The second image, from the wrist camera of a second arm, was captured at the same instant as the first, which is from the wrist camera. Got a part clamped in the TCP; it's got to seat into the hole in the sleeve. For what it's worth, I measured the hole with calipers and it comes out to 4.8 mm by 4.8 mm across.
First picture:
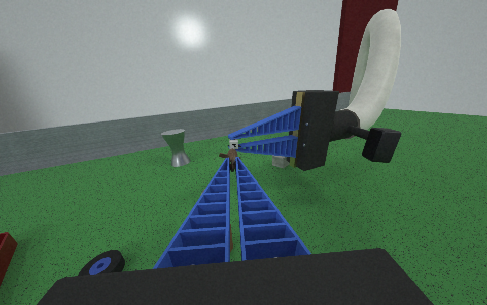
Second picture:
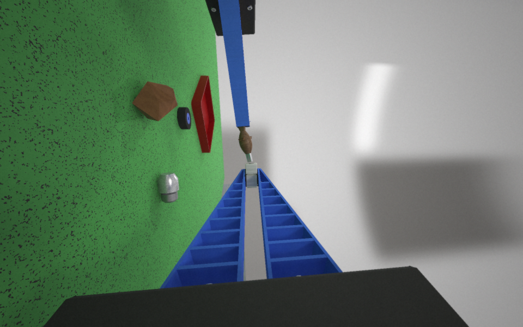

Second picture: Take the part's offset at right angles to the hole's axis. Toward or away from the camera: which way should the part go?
Toward the camera
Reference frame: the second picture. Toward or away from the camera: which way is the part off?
Away from the camera
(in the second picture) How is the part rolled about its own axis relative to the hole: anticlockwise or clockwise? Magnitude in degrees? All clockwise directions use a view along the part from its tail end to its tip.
Can't tell exactly from this view: somewhere between 59 degrees clockwise and 12 degrees anticlockwise. A closer look or another angle would help.
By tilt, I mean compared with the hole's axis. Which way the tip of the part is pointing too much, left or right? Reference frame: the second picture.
It points too much to the right.
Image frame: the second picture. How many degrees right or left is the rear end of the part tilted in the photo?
12° left.
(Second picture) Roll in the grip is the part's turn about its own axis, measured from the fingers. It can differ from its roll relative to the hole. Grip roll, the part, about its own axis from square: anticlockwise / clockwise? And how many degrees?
Can't tell exactly from this view: probably between 84 degrees clockwise and 12 degrees clockwise. I'd look again from closer, or from another side.
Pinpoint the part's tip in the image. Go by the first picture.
(232, 146)
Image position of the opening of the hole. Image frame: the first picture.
(233, 145)
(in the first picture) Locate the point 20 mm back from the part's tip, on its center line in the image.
(232, 155)
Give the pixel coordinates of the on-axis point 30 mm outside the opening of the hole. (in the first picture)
(234, 154)
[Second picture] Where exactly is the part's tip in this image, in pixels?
(250, 161)
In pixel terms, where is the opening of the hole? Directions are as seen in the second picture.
(251, 163)
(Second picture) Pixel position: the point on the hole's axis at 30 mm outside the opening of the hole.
(250, 132)
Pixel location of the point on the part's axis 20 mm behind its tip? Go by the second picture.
(245, 142)
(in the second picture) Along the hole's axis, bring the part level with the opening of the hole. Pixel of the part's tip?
(250, 163)
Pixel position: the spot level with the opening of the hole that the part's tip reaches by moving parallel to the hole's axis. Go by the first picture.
(232, 146)
